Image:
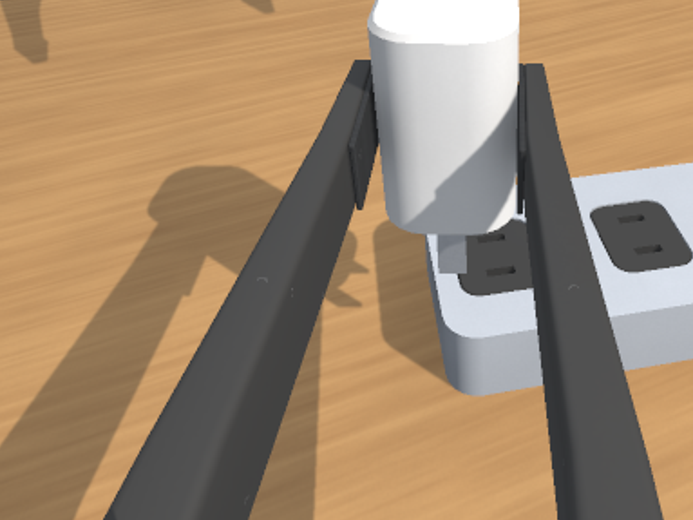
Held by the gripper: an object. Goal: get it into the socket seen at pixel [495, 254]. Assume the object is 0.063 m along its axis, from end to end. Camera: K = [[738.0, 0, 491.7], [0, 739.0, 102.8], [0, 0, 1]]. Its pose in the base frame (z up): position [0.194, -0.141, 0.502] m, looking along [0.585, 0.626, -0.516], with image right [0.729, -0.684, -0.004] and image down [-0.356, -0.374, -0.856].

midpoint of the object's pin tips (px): (454, 252)
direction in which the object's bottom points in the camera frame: [0.00, 0.85, 0.53]
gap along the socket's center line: 14.1 mm
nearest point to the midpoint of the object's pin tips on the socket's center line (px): (495, 212)
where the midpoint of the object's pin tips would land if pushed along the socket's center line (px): (456, 296)
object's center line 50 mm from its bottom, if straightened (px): (447, 64)

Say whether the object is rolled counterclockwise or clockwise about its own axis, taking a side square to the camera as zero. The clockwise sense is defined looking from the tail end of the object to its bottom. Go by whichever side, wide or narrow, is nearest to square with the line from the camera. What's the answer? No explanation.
clockwise

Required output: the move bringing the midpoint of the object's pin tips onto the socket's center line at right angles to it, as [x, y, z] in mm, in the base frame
[17.2, 4.1, 0.0]

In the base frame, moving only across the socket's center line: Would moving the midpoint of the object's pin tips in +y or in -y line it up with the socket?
+y

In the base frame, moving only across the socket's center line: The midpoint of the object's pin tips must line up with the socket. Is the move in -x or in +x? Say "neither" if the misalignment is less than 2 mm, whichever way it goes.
+x

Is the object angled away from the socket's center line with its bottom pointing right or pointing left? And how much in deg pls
0 deg

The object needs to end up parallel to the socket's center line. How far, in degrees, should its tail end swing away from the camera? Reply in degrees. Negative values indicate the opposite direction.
1

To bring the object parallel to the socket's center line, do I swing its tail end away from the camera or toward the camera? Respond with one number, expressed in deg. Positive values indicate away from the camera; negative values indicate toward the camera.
1

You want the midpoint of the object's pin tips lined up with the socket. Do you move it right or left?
right

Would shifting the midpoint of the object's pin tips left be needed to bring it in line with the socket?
no

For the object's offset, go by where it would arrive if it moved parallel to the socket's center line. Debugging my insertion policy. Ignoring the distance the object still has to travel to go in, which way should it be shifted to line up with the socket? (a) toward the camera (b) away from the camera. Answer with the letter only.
b

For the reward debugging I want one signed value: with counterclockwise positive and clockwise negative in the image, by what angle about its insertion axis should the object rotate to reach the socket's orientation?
13°

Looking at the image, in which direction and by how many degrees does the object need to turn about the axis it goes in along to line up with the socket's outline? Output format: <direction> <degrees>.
counterclockwise 13

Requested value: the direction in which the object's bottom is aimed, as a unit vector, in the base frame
[0.01, 0.01, -1.00]

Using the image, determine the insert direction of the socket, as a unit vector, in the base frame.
[0.00, 0.00, -1.00]
